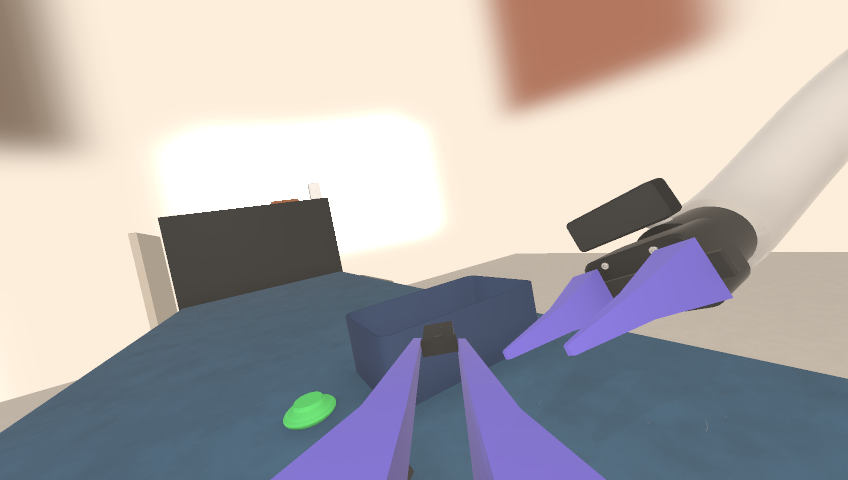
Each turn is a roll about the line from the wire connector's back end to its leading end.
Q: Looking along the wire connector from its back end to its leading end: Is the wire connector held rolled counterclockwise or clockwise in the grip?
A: Counterclockwise
